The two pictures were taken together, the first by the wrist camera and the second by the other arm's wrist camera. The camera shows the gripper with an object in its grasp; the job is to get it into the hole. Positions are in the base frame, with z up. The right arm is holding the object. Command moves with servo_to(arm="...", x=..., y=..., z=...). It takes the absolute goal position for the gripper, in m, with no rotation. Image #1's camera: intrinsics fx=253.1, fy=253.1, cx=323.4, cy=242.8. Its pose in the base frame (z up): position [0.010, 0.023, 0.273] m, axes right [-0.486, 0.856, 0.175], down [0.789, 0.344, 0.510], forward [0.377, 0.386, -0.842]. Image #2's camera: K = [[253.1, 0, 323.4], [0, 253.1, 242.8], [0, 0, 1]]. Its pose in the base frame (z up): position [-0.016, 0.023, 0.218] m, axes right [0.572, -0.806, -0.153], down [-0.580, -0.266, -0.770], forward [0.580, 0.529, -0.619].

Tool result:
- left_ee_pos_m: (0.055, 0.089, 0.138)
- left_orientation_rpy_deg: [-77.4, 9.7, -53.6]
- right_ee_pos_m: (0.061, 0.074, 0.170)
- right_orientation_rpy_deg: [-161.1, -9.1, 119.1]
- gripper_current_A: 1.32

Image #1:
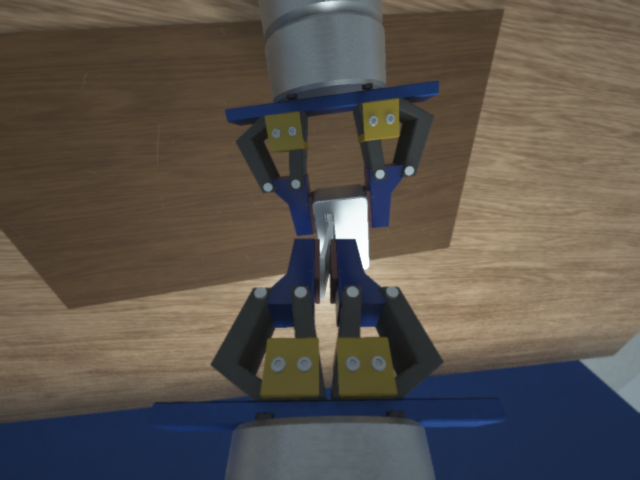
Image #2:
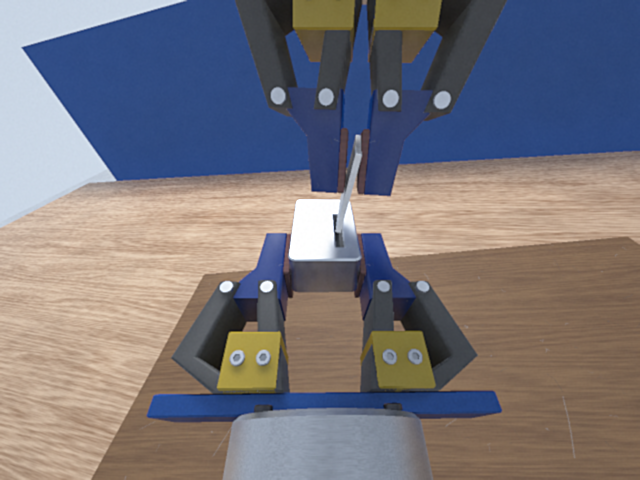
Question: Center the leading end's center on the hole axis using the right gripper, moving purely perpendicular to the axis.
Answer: servo_to(arm="right", x=0.061, y=0.074, z=0.170)
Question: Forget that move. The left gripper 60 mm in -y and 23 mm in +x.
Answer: servo_to(arm="left", x=0.078, y=0.029, z=0.138)
